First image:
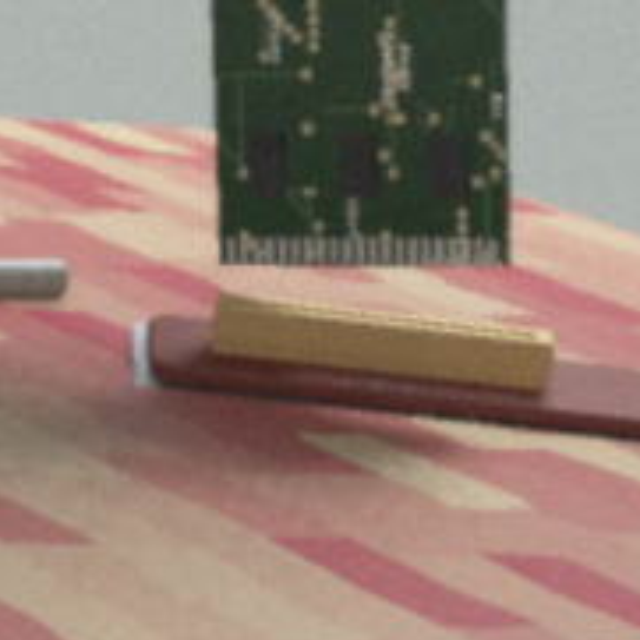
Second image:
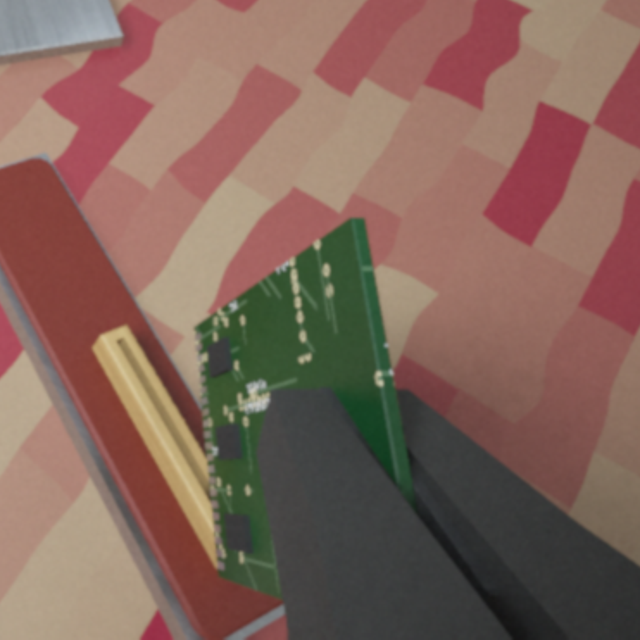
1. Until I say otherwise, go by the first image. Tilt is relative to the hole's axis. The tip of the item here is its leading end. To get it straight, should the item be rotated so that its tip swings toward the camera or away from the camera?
Away from the camera
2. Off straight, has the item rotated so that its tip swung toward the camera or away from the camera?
Toward the camera
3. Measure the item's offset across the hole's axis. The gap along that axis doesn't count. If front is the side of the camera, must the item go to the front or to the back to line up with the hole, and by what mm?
To the back, 1.4 mm.
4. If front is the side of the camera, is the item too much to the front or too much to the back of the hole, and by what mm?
Too much to the front, 1.4 mm.
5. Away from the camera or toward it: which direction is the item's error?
Toward the camera.
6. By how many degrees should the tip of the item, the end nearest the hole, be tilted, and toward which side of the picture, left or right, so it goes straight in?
10° to the left
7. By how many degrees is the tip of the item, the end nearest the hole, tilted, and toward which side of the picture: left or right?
10° to the right
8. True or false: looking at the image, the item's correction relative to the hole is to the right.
True
